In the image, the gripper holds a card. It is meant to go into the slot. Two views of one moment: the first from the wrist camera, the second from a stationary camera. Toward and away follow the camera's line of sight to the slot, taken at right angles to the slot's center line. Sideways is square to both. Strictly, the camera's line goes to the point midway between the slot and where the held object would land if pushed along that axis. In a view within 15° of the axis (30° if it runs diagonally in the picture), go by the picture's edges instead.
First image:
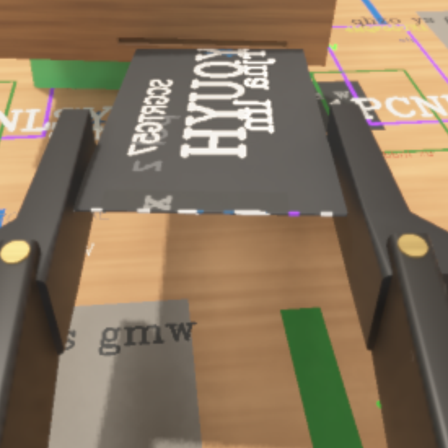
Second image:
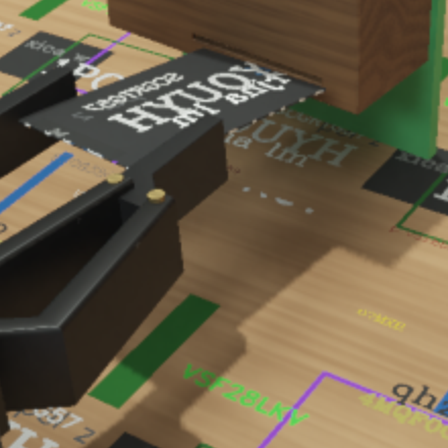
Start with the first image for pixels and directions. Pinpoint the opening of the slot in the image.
(202, 43)
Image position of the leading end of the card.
(219, 49)
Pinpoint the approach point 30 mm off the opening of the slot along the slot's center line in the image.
(202, 95)
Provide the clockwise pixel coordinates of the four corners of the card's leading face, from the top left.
(140, 48), (298, 48), (298, 50), (140, 50)
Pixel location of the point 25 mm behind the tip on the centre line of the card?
(216, 81)
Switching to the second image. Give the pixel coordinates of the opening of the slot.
(254, 58)
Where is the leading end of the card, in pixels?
(262, 68)
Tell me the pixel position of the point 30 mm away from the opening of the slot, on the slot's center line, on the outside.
(198, 96)
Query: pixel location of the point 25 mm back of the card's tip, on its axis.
(212, 88)
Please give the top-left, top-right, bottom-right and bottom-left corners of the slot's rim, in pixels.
(193, 34), (319, 78), (319, 83), (193, 39)
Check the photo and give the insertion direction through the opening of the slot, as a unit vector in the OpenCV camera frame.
[0.67, -0.48, 0.57]
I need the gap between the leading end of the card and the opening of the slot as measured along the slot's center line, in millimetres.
3
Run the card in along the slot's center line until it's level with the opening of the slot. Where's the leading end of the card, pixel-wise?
(267, 64)
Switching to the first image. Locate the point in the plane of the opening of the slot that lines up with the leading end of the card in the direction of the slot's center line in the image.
(218, 45)
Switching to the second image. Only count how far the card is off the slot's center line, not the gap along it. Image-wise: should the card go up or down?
Up
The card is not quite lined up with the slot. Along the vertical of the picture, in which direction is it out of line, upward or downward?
Downward
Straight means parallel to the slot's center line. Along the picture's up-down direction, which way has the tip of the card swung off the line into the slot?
Downward
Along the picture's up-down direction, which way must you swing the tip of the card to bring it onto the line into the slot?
Upward
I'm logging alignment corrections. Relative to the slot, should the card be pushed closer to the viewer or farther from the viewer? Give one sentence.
It should be pushed farther from the viewer.
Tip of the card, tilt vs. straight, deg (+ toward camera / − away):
-3°
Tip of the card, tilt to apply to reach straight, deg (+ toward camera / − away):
3°
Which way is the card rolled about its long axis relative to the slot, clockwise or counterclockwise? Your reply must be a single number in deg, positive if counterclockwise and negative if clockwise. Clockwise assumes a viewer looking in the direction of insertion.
3
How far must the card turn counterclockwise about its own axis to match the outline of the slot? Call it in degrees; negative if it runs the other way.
-3
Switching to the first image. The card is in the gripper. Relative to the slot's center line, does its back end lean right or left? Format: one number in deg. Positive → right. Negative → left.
-3
